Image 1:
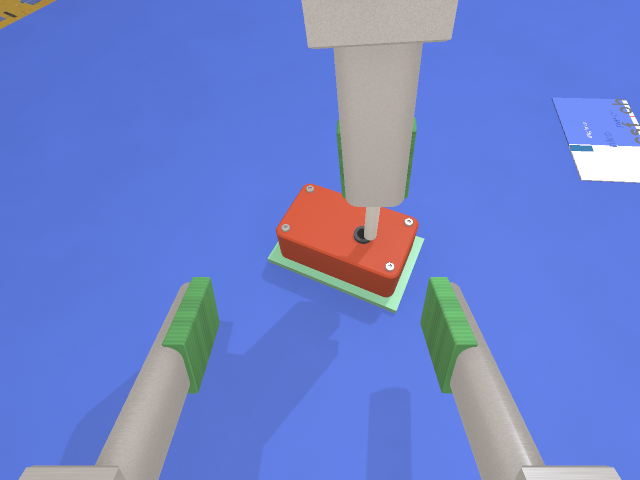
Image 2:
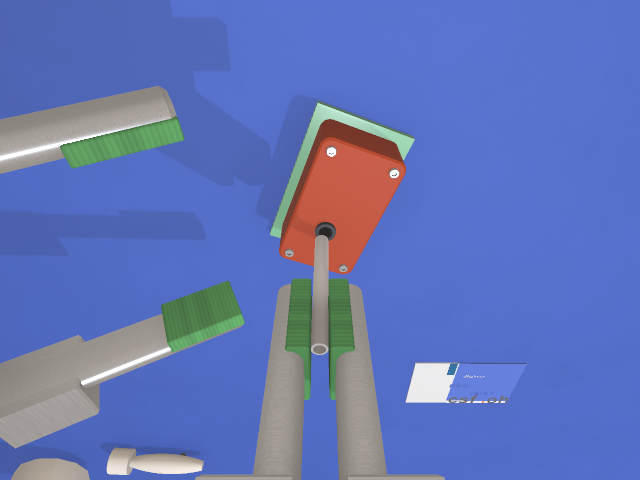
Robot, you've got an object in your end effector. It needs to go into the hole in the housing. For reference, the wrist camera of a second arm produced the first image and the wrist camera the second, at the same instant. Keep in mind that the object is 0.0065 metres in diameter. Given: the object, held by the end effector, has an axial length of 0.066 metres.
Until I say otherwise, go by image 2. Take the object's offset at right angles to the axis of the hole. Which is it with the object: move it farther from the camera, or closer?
Move it closer to the camera, 3 mm.
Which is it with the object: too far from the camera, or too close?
Too far from the camera, 3 mm.
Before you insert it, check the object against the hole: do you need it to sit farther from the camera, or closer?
Closer
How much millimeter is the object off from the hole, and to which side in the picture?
2 mm to the left
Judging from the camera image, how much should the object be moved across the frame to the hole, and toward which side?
2 mm toward the right
